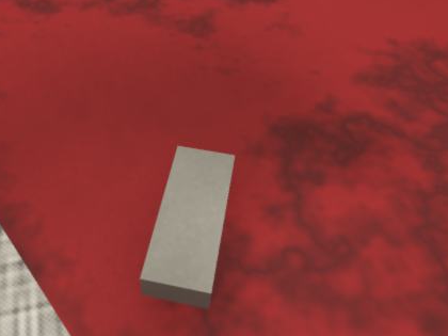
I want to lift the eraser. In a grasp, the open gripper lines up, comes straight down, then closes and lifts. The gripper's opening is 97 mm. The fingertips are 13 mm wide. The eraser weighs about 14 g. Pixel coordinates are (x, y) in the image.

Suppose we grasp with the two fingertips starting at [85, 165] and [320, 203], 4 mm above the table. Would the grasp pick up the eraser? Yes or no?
Yes
